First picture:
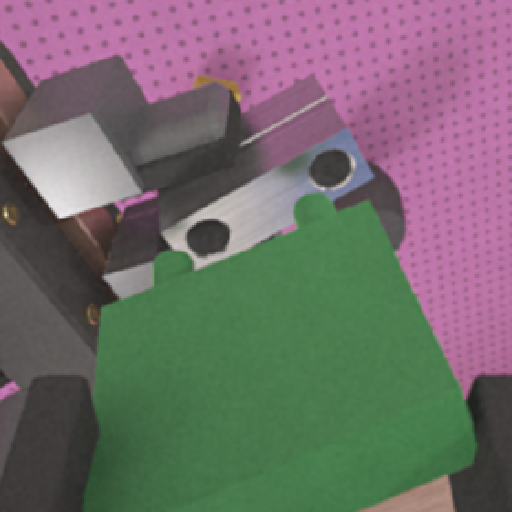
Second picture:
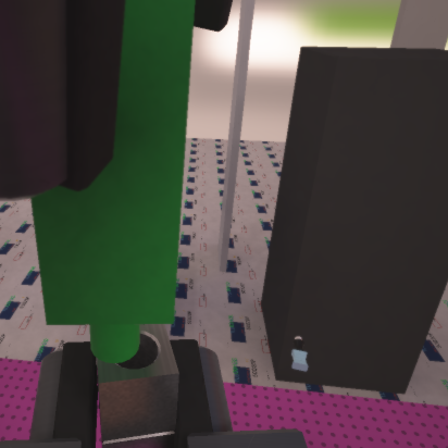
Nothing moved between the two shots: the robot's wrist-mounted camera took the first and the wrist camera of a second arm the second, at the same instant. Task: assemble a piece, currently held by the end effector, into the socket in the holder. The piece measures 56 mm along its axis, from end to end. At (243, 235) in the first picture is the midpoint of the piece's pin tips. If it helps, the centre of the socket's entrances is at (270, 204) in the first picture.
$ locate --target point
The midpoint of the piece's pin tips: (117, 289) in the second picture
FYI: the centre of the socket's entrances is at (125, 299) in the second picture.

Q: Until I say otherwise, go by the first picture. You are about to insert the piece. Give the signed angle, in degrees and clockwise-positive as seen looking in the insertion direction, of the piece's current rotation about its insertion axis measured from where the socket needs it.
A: +7.5°
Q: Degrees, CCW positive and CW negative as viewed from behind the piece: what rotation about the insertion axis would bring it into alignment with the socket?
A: 7.5°
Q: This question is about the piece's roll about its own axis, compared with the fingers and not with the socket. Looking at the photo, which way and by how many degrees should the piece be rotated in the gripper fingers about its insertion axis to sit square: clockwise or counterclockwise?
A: clockwise, 21.8°
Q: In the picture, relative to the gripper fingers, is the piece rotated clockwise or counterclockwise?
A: It's rotated counterclockwise.
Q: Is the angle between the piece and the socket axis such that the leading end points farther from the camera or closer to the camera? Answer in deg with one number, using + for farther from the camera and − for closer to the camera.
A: -0.7
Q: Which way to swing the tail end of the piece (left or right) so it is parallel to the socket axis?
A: right
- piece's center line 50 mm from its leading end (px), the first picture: (286, 460)
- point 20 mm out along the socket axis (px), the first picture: (290, 263)
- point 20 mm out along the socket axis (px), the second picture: (124, 220)
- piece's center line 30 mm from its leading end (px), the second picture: (115, 146)
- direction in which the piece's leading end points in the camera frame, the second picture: [-0.02, 0.89, 0.46]
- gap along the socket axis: 8.0 mm
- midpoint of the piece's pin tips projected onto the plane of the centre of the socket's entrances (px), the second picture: (118, 321)
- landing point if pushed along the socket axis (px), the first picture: (237, 213)
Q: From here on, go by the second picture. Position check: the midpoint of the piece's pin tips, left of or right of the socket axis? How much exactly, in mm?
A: left, 1.5 mm
